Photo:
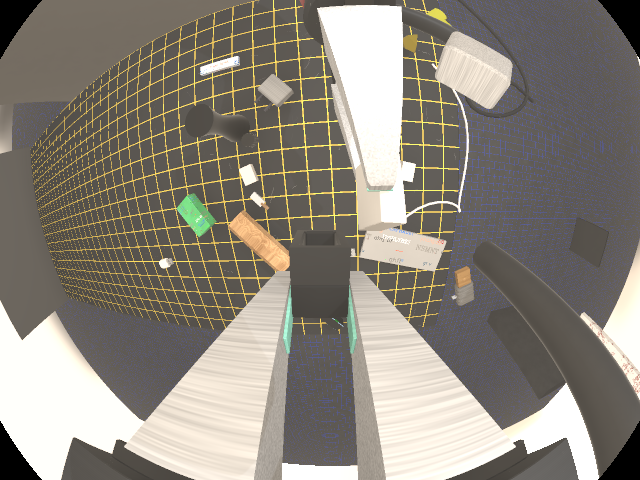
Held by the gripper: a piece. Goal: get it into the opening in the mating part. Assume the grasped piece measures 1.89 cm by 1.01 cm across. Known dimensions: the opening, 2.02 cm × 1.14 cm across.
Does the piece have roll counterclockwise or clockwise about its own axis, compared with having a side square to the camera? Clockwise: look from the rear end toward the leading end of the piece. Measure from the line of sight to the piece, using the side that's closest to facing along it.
counterclockwise
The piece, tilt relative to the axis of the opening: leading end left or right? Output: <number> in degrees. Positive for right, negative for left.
+3
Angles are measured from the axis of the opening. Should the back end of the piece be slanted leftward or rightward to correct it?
It should be slanted rightward.
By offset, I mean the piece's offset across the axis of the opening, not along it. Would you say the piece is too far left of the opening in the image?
No
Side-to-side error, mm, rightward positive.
22 mm
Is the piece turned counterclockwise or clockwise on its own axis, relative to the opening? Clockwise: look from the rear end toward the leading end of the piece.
counterclockwise
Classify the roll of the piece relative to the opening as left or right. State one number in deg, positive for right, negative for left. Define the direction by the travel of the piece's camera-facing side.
+14
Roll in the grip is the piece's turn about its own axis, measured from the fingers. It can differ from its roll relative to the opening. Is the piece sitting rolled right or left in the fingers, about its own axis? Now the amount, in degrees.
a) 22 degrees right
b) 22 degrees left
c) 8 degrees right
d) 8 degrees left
a
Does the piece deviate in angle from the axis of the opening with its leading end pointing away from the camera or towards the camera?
towards
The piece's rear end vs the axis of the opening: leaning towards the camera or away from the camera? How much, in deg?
away, 20 degrees
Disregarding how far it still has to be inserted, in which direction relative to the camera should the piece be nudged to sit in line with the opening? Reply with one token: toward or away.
toward
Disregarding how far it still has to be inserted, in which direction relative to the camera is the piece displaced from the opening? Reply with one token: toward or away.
away
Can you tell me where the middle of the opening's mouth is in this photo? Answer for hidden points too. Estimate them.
[320, 237]
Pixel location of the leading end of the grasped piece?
[381, 227]
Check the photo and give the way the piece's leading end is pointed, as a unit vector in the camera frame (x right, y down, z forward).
[0.01, 0.99, -0.11]
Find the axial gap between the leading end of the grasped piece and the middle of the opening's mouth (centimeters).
0.3 cm
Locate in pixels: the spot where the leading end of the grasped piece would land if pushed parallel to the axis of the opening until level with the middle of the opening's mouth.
[380, 236]
